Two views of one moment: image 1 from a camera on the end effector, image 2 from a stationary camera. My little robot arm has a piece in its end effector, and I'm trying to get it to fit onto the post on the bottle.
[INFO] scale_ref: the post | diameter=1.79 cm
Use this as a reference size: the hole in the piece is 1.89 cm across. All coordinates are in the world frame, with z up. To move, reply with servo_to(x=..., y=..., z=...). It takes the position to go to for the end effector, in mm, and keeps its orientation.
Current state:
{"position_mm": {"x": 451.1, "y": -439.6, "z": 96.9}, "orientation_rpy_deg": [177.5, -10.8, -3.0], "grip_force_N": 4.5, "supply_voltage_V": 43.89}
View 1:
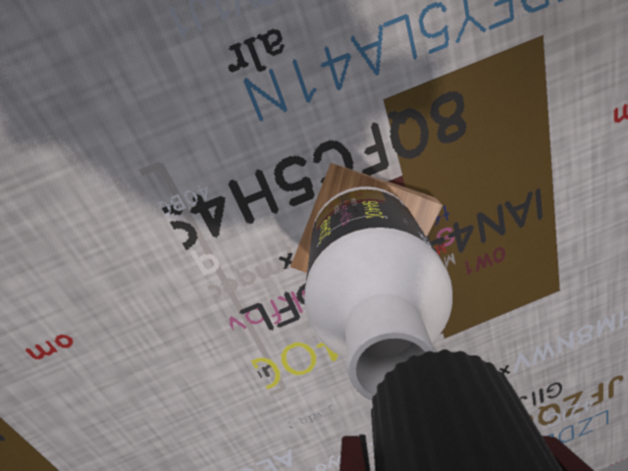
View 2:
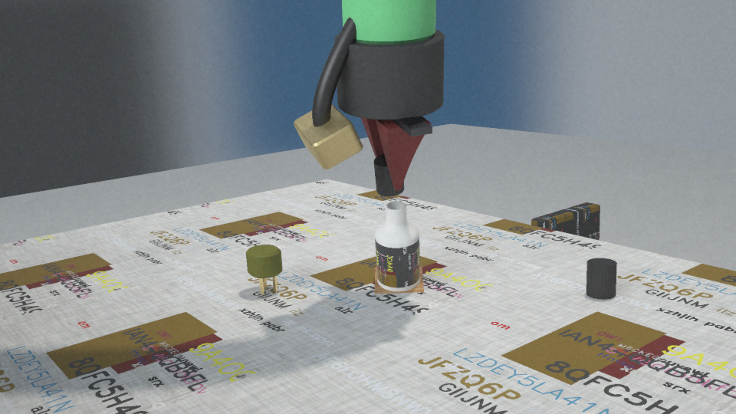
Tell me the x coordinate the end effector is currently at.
451.1 mm
